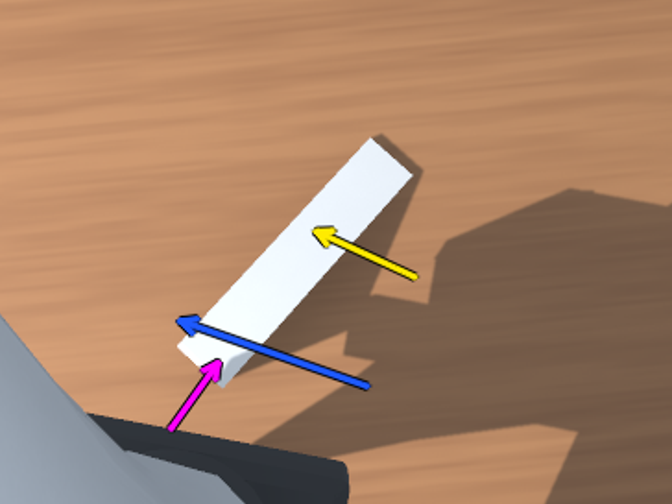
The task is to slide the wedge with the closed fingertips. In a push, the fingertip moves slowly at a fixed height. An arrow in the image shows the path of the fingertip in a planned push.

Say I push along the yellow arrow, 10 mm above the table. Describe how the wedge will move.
It slides, and turns counterclockwise by about 20° (seen from above).
